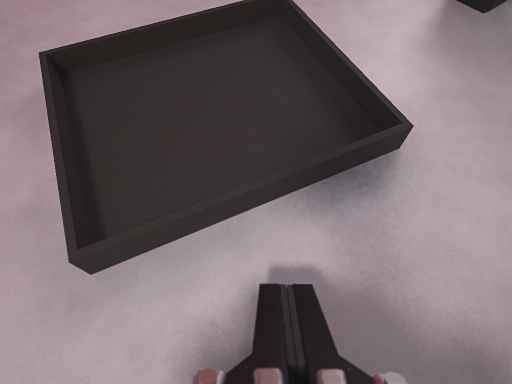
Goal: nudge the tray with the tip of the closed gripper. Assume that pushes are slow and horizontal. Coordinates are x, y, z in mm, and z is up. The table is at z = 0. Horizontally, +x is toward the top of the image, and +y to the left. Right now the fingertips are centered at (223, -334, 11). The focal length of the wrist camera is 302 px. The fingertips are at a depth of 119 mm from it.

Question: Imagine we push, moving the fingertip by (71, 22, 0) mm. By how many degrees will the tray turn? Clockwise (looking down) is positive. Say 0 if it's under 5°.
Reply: 0

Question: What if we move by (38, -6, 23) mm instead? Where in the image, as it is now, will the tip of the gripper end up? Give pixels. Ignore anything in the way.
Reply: (300, 193)
